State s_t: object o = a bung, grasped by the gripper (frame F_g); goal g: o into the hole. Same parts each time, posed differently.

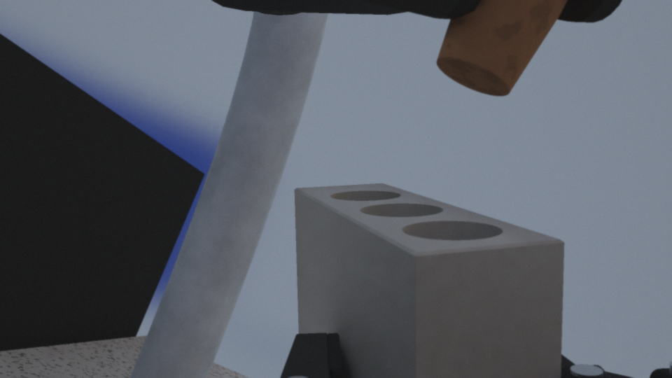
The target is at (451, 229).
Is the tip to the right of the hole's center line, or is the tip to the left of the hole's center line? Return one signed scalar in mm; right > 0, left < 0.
3.0
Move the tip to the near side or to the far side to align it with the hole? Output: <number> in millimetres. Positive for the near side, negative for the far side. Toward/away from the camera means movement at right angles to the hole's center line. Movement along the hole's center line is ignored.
-5.4
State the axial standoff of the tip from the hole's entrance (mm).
23.5 mm

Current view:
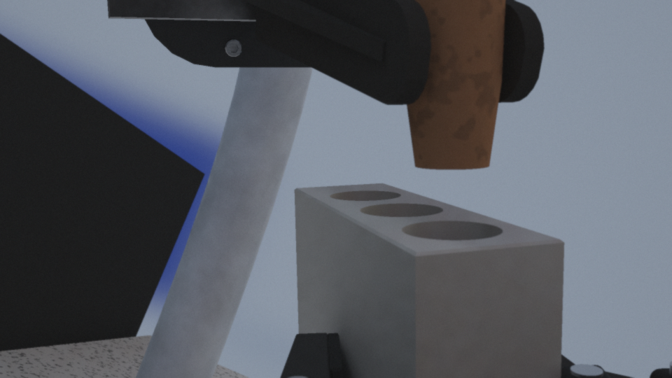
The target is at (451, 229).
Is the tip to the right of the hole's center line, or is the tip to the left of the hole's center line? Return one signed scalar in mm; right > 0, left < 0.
0.0
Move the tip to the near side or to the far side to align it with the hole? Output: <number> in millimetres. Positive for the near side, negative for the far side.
0.0
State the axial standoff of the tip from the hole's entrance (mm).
10.1 mm

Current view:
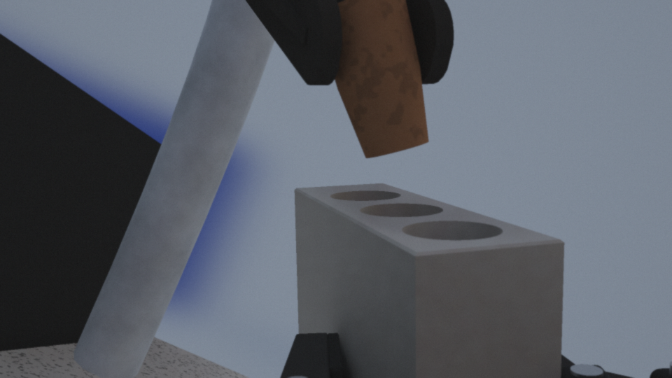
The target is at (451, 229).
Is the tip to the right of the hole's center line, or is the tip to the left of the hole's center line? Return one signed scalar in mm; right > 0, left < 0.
-8.9
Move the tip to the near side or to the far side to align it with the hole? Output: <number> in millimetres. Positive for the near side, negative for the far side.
11.8
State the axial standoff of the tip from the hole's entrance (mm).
11.9 mm
